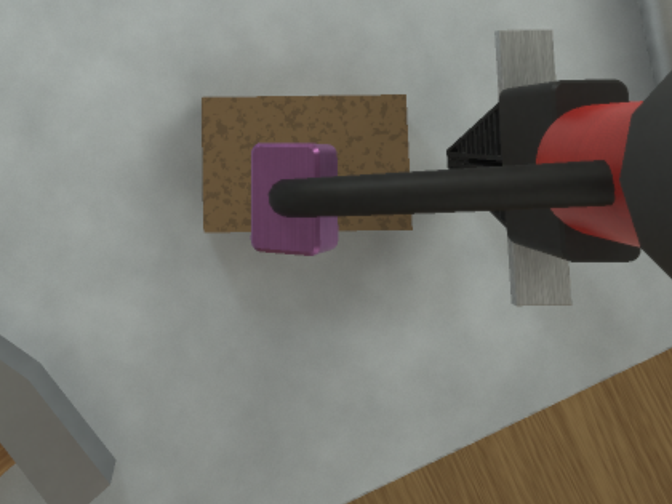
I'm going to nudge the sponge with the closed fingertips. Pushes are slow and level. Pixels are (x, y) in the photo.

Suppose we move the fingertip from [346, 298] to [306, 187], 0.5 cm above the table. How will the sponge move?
It slides along with almost no turn.
